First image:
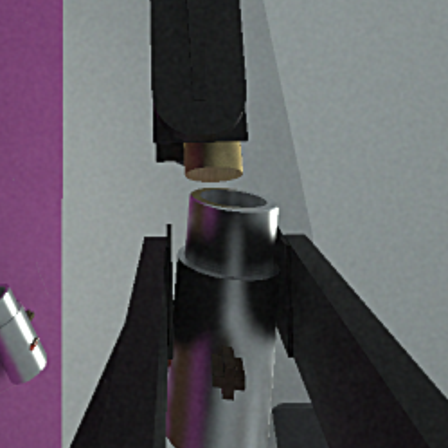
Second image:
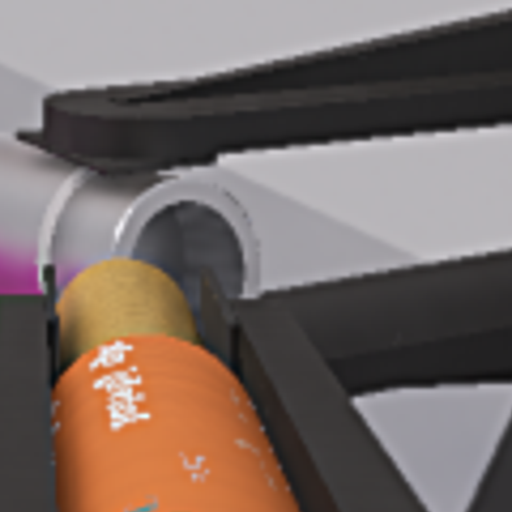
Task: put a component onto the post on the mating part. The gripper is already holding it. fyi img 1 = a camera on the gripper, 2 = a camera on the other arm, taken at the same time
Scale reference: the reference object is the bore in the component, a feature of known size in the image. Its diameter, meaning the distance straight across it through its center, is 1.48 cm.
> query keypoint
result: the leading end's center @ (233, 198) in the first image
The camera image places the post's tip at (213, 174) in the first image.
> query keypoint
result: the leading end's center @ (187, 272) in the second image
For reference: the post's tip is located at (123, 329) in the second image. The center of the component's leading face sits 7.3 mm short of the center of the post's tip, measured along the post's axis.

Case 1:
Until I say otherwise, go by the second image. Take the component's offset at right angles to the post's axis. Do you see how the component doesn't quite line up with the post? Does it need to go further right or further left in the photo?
It needs to go further left.

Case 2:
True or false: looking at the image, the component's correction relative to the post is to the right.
False

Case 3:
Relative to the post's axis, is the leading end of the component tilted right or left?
right

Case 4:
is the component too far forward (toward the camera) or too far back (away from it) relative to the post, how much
too far forward, 1.1 mm

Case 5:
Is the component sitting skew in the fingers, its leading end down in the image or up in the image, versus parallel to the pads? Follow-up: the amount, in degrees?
up, 6 degrees
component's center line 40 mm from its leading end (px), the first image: (218, 383)
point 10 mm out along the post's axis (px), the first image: (216, 217)
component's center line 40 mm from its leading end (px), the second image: (21, 222)
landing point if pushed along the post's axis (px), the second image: (197, 295)
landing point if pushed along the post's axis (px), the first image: (230, 165)
